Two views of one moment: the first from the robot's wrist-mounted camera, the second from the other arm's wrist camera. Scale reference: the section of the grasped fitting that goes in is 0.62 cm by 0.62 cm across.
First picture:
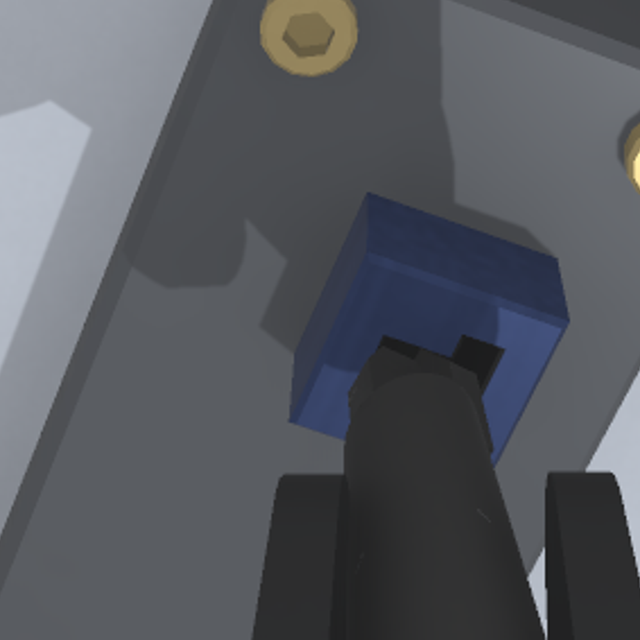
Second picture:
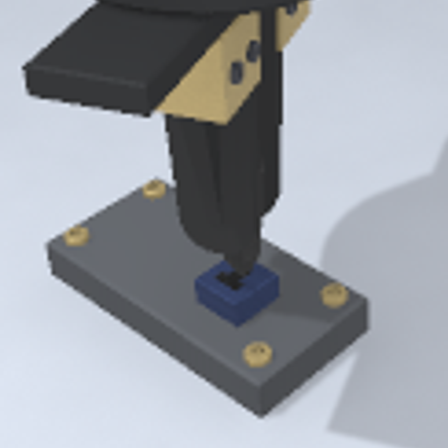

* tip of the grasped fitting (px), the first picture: (399, 364)
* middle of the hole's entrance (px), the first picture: (427, 376)
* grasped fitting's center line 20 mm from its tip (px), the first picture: (437, 610)
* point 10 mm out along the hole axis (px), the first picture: (433, 497)
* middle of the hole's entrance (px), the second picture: (236, 275)
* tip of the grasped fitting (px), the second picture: (244, 271)
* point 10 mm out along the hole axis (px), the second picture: (232, 241)
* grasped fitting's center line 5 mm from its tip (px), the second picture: (243, 255)
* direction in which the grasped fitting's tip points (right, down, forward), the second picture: [-0.05, 0.76, 0.65]
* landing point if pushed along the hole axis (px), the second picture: (244, 272)
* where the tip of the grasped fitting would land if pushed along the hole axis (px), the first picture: (399, 360)
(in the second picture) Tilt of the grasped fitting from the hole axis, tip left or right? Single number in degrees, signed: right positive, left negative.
-2
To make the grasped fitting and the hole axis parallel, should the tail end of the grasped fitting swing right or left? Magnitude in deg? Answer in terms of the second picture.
left, 2 degrees
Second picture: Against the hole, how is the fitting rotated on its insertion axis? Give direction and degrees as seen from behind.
Clockwise 7°
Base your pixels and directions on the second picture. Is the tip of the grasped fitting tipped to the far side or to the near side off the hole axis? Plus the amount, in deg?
far side, 6 degrees
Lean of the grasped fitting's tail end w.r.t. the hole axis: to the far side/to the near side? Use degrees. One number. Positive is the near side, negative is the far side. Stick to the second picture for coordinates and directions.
6
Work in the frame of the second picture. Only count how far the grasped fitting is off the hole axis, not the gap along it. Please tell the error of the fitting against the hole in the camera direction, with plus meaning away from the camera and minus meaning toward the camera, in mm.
+1.0 mm
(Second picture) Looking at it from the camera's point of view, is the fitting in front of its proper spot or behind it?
behind
